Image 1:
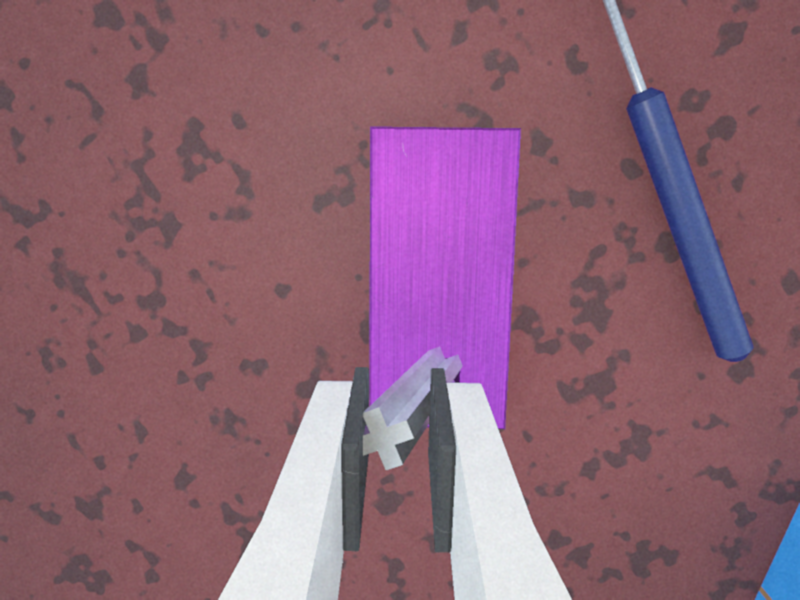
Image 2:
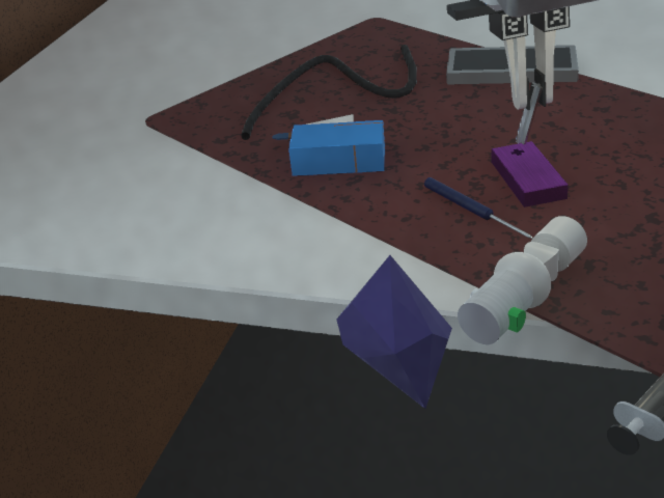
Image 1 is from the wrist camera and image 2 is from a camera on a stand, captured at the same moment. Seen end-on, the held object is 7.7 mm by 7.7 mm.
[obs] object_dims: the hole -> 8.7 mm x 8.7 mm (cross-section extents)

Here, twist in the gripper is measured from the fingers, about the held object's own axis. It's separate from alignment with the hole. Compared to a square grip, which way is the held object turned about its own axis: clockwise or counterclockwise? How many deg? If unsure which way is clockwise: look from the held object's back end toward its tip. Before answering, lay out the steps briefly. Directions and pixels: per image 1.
Across its tip, its midline runs from [434, 348] to [449, 385]
Square in the fingers, that would run from [442, 347] to [441, 386]
So it's rolled about 24° counterclockwise
Answer: counterclockwise, 24°
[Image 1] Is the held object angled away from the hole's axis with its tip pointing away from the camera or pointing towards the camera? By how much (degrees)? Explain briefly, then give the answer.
Tip at [441, 367]
30 mm back along its center line: [404, 412]
If it were straight, that would be at [449, 433]
The difference has a component of 22.8 px towards the camera
At about 6.62 px/mm, that's 22.8 / 6.62 = 3.4 mm
Its back end leans asin(3.4 / 30) = 7° that way, so its tip points away from the camera
Answer: away, 7°
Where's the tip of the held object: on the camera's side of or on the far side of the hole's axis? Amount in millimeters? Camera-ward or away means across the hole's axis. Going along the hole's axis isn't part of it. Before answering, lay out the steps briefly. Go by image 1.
Image 1: tip at [441, 367], hole at [439, 377]
Image 2: tip at [520, 141], hole at [517, 152]
Let g be the gap along the axis, d the offset away from image 1's camera, and s the offset to the right in image 1
s ≈ 0.7 mm
In image 1 it looks -1.9 mm out along the axis: 0.33 g + 0.95 d - 0.01 s = -1.9
In image 2 it looks 7.0 mm out along the axis: 0.88 g + 0.42 d - 0.23 s = 7.0
Solving: g = 10.9 mm, d = -5.8 mm
Answer: camera's side, 5.8 mm
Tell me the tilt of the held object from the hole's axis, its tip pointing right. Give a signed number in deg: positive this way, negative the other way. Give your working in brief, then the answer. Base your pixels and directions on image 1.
Tip at [441, 367]
30 mm back along its center line: [404, 412]
If it were straight, that would be at [449, 433]
The difference has a component of 42.5 px left
At about 7.05 px/mm, that's 42.5 / 7.05 = 6.0 mm
Its back end leans asin(6.0 / 30) = 12° that way, so its tip points right
Answer: 12
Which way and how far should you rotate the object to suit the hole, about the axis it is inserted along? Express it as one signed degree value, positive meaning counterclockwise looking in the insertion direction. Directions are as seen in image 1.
-25°
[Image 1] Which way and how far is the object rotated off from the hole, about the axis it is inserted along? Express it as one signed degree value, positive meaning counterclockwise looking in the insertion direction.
+25°
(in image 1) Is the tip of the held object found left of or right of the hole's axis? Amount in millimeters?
right, 0.7 mm
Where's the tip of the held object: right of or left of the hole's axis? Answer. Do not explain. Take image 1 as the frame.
right
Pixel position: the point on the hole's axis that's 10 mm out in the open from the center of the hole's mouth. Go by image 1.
[440, 394]
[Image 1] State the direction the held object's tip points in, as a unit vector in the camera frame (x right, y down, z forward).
[0.24, -0.11, 0.96]
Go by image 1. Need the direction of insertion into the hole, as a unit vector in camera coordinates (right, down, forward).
[0.03, -0.20, 0.98]
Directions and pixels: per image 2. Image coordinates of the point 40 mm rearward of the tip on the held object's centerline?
[536, 87]
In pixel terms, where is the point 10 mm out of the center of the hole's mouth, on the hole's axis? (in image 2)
[517, 139]
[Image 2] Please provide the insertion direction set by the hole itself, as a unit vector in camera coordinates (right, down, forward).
[0.09, 0.83, 0.56]
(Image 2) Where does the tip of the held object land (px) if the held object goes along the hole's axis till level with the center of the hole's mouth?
[520, 156]
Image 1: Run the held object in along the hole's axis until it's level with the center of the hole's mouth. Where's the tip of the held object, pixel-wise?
[439, 350]
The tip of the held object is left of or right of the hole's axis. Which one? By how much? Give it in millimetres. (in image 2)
right, 2.1 mm
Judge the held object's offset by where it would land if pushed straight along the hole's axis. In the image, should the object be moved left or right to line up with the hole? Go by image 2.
Left
